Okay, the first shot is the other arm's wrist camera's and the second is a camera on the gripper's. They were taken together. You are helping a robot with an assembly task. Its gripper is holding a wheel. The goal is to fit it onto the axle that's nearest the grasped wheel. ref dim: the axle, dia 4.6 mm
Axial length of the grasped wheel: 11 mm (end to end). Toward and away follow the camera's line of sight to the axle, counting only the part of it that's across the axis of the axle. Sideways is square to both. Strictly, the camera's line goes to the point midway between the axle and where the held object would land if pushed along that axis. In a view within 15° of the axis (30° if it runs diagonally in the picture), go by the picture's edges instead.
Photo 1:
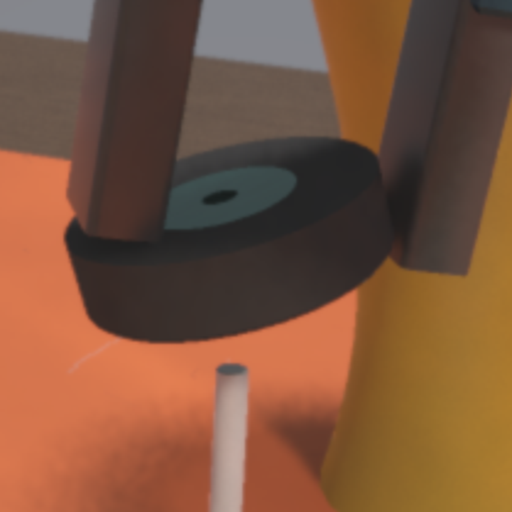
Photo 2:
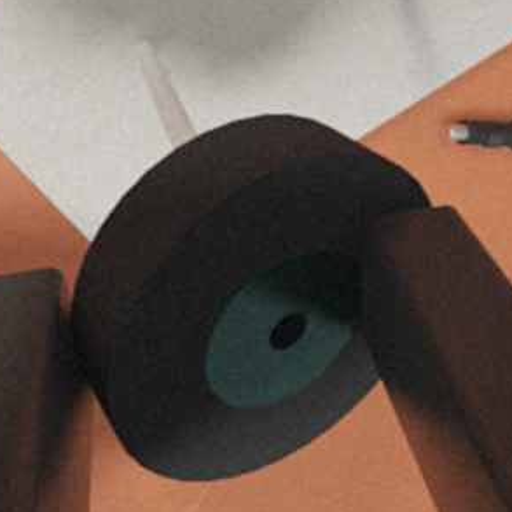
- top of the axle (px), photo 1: [232, 367]
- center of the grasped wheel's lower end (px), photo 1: [239, 274]
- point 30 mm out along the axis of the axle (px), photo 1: [243, 150]
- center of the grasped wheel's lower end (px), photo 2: [231, 273]
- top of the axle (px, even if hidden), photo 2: [210, 197]
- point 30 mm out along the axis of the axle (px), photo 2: [290, 370]
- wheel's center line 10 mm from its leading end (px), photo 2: [281, 325]
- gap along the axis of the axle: 12.5 mm
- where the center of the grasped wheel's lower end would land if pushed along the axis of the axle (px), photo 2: [206, 214]
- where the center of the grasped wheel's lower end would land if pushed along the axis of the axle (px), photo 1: [235, 360]
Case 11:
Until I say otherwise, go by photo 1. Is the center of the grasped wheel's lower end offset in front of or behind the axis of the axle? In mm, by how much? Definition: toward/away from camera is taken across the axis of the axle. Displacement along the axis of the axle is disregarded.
2.8 mm behind
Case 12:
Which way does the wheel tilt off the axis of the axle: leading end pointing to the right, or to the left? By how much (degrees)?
16° right
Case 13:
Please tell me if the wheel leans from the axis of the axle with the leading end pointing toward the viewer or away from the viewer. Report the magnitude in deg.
4° away
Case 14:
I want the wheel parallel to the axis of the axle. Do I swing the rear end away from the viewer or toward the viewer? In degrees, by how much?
4° away
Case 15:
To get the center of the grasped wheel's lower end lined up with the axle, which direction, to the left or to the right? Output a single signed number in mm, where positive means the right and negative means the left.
-0.3
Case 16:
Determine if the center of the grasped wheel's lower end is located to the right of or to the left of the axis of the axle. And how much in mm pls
0.3 mm right
